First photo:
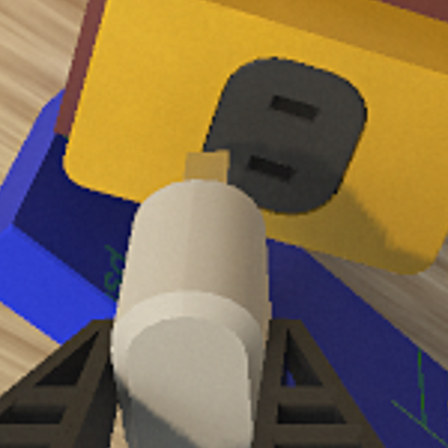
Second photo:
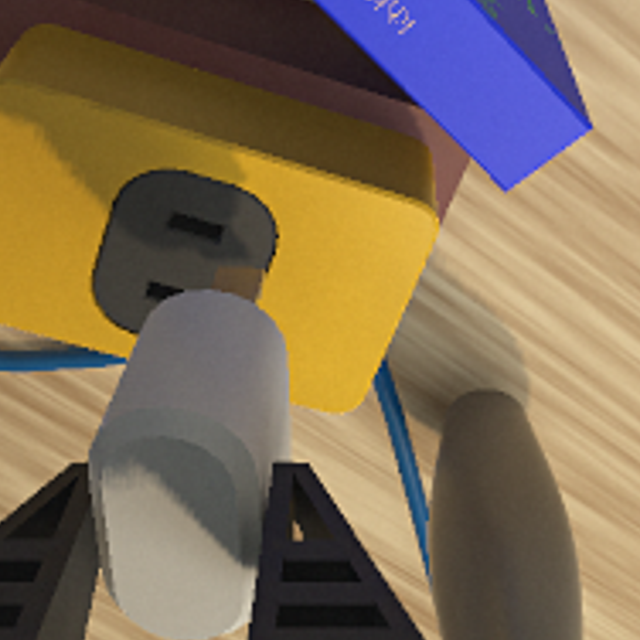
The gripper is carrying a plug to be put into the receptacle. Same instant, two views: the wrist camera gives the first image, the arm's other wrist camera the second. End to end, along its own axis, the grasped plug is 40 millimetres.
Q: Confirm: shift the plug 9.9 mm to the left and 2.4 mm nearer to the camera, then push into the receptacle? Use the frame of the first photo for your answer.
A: Not yet. That move goes the wrong way. Tilt the plug's back end 5° to the left, pivoting on its tip. Roll it 20° clockwise, as seen from its back end. Move the plug 9.9 mm to the right and 2.4 mm nearer to the camera. Then slide it straight in.
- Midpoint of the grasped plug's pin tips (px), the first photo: (211, 187)
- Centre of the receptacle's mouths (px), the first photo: (282, 140)
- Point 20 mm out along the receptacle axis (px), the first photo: (273, 220)
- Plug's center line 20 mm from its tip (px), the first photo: (202, 282)
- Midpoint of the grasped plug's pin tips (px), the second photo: (244, 310)
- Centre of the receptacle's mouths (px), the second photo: (183, 262)
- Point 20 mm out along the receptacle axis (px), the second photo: (158, 353)
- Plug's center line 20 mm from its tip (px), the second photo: (213, 412)
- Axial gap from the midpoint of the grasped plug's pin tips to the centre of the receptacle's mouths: 11.8 mm
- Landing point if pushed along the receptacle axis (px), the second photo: (253, 259)
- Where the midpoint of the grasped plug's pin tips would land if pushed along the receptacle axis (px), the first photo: (221, 143)
